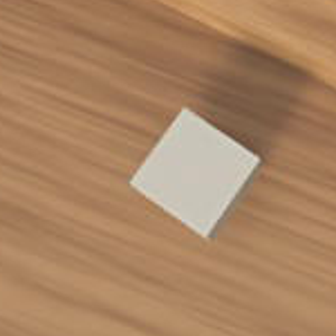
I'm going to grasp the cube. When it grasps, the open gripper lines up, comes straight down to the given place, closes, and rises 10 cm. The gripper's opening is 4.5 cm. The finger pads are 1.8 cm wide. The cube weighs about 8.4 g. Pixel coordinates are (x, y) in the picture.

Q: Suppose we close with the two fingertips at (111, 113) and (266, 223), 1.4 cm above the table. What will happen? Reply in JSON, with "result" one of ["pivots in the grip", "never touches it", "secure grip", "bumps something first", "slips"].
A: {"result": "secure grip"}
